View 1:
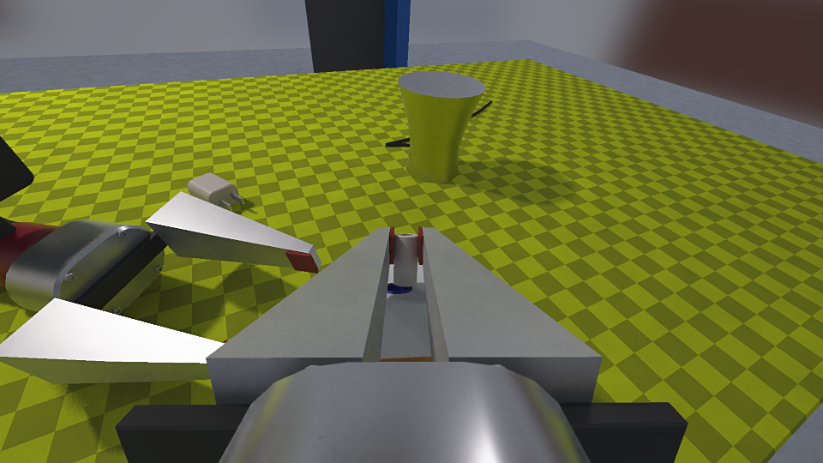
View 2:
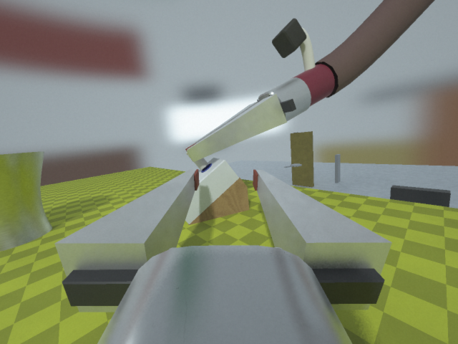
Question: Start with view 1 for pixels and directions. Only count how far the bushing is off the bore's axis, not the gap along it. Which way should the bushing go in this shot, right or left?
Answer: It should go left.
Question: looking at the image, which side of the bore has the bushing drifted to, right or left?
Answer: right
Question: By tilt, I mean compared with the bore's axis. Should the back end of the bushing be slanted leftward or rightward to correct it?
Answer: It should be slanted leftward.
